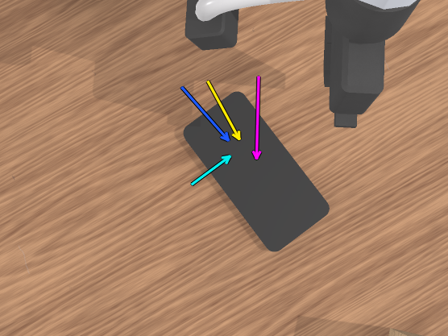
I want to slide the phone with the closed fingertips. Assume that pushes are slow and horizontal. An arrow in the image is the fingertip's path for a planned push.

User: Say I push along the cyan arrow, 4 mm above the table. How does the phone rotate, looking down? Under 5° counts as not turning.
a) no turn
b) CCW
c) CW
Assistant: c

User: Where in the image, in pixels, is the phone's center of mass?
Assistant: [255, 171]

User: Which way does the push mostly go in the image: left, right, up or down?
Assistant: right

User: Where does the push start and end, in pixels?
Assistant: From [192, 184] to [229, 156]
